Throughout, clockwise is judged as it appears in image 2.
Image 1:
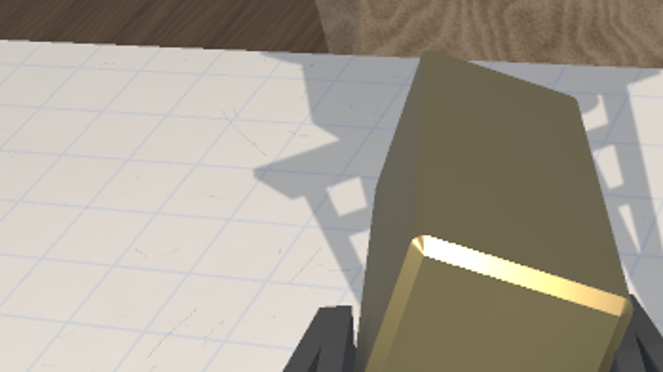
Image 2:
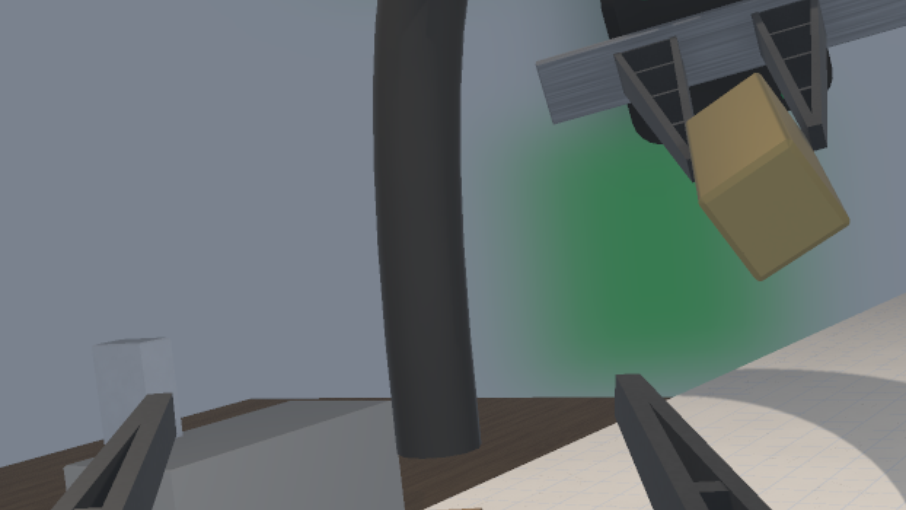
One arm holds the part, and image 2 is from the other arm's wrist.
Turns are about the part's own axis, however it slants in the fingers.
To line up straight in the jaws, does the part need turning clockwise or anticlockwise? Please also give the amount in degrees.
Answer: Clockwise, 21 degrees
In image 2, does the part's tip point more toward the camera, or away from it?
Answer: Toward
